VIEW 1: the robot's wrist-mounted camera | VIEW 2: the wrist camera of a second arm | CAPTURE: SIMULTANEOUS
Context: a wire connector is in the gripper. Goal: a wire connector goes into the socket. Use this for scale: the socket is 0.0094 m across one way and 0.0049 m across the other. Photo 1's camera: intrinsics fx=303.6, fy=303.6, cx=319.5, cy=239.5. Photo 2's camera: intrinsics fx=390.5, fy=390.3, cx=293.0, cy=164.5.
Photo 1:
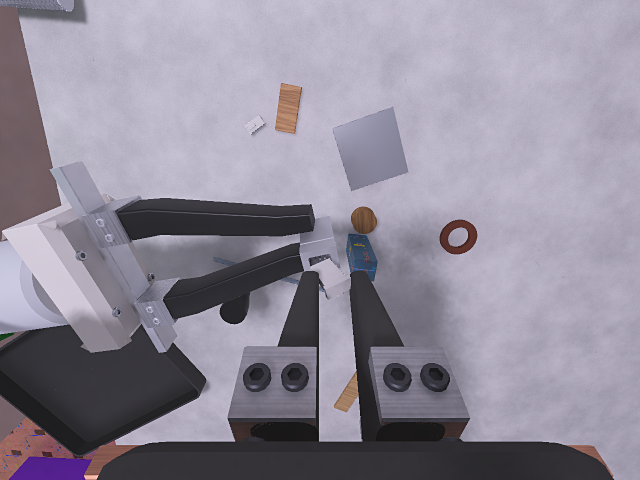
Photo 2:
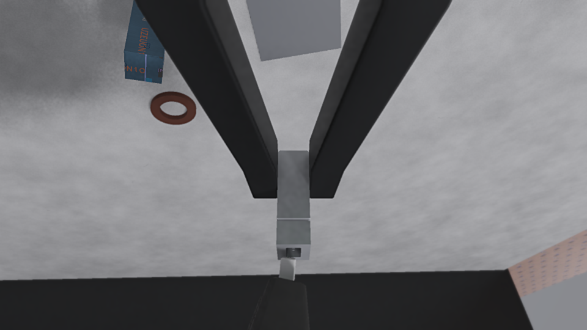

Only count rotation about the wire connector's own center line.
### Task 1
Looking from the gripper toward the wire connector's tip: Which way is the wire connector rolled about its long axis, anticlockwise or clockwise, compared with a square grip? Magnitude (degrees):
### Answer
13° anticlockwise
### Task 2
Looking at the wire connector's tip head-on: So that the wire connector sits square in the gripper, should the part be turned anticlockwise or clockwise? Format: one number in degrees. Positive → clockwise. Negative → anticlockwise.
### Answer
-13
